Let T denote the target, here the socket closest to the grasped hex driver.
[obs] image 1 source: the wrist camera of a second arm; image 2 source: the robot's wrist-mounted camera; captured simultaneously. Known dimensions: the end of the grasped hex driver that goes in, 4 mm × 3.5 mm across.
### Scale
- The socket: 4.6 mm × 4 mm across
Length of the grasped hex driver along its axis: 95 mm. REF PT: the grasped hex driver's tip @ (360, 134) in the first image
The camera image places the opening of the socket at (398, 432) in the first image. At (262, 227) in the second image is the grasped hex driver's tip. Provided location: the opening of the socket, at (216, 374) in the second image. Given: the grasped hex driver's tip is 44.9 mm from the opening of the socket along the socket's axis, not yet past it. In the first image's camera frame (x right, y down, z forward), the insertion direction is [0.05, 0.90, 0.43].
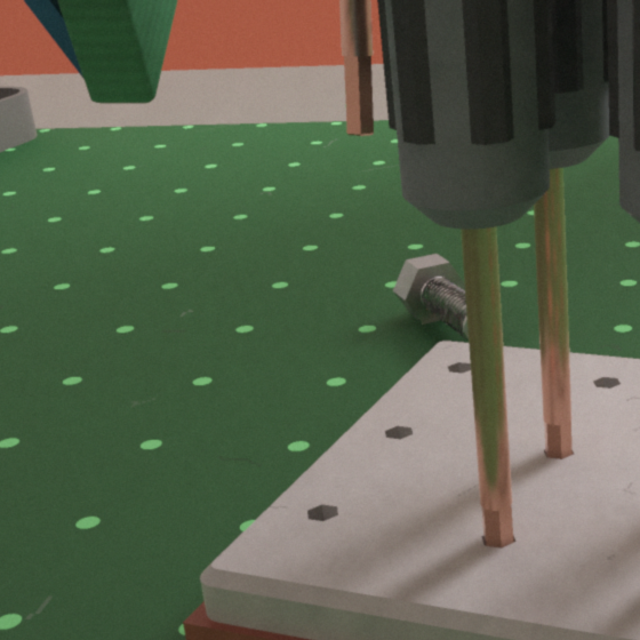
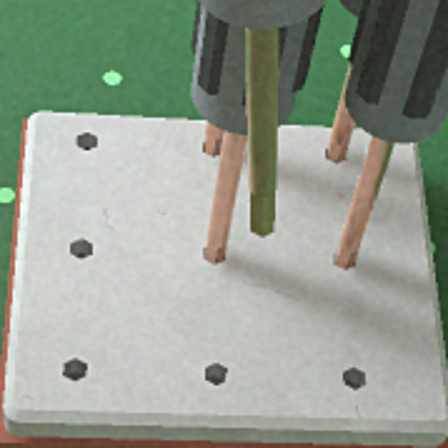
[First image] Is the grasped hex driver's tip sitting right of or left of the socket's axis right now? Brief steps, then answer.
Lower end at (360, 134), socket at (398, 432)
Gap along the axis ≈ 44.9 mm
Pushed straight in, it lands at (391, 438)
Its miss has a component of 7.7 px left
Scale that way ≈ 6.83 px/mm
Offset = 7.7 / 6.83 = 1.1 mm
=> left
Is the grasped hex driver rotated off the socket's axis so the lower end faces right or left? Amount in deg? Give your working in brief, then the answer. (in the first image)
Lower end at (360, 134)
10 mm back along its center line: (357, 55)
If it were straight, that would be at (352, 56)
The difference has a component of 5.0 px right
At about 7.83 px/mm, that's 5.0 / 7.83 = 0.6 mm
Its upper end leans asin(0.6 / 10) = 3° that way, so its lower end points left
=> 3 degrees left
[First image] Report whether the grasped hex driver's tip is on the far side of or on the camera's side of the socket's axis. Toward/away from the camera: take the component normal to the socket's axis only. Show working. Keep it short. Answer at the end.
The first image: lower end at (360, 134), socket at (398, 432)
The second image: lower end at (262, 227), socket at (216, 374)
Let g be the gap along the axis, d the offset away from the first image's camera, and s the offset to the right in the first image
s ≈ -1.1 mm
In the first image it looks 39.4 mm out along the axis: 0.9 g + 0.44 d = 39.4
In the second image it looks 22.1 mm out along the axis: 0.49 g - 0.54 d + 0.68 s = 22.1
Solving: g = 44.7 mm, d = -1.8 mm
=> camera's side
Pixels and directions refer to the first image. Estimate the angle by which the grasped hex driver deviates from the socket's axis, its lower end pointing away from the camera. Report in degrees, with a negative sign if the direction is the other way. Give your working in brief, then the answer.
If it were straight, the grasped hex driver would be seen about 77° from end-on
It's seen about 83° from end-on
Its upper end leans 83 - 77 = 6° away from the camera, so its lower end points towards the camera
=> -6
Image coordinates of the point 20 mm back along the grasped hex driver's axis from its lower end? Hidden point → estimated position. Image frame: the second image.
(262, 140)
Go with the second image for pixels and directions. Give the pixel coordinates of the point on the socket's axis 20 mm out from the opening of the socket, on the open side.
(229, 314)
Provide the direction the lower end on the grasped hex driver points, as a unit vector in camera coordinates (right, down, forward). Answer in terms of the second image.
[0.00, 0.58, 0.81]
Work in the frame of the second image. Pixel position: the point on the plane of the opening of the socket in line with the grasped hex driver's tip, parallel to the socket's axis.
(229, 375)
